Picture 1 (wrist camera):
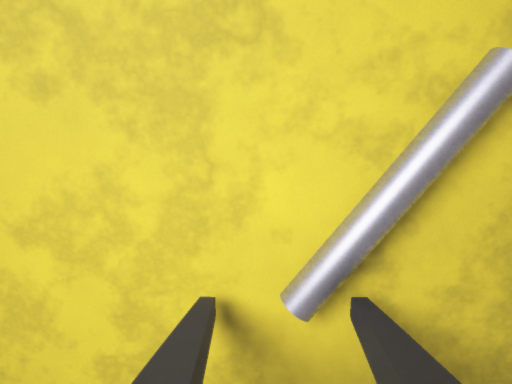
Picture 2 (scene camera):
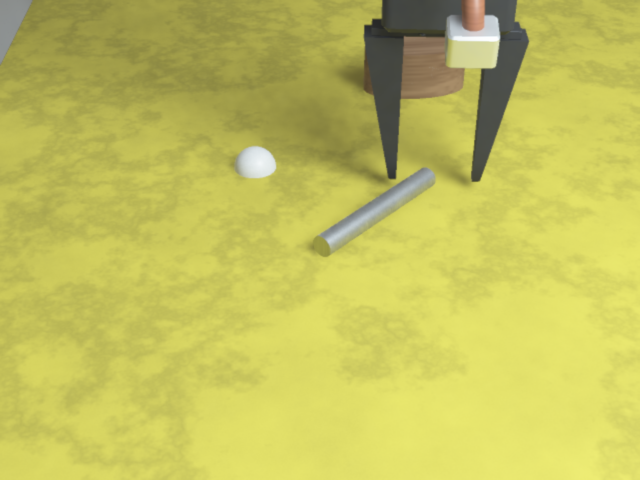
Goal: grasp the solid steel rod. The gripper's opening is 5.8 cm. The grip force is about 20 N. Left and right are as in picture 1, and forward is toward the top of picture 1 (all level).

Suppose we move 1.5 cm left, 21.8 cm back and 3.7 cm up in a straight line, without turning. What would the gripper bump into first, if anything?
The oval block
